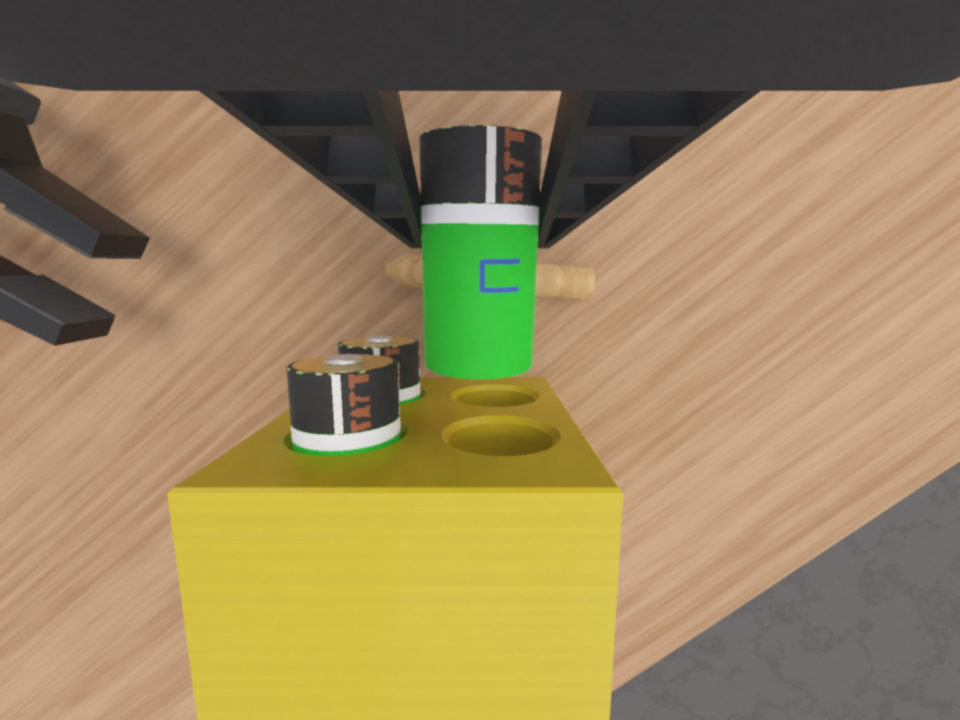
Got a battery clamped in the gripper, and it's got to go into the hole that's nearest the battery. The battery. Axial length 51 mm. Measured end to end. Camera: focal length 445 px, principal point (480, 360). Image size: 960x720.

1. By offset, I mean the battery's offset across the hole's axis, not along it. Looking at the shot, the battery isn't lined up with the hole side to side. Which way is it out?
Left
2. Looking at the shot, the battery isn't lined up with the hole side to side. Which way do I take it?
Right
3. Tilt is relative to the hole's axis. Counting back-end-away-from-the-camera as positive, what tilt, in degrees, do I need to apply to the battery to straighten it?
6 degrees
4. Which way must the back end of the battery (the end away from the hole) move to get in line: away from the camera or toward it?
Away from the camera
